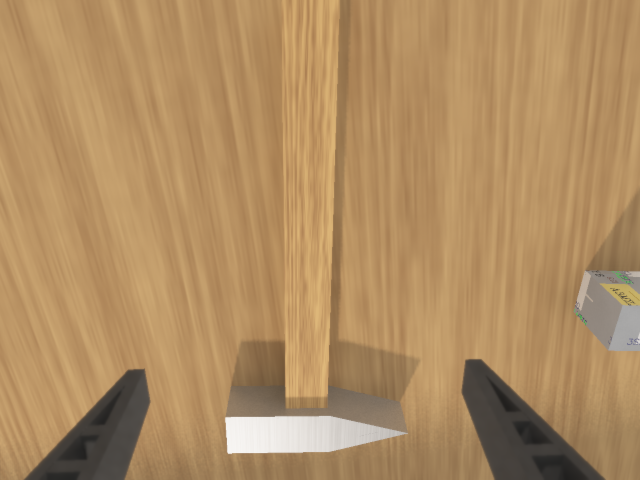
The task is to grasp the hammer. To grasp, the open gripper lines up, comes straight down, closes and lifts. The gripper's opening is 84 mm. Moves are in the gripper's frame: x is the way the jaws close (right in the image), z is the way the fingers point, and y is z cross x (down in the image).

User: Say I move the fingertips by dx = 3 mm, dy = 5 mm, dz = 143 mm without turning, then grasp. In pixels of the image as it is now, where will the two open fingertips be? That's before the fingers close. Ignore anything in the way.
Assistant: (226, 211) and (390, 208)

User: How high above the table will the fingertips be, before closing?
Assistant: 13 mm

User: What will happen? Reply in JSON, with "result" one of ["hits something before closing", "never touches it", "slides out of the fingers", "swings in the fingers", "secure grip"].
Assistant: {"result": "swings in the fingers"}
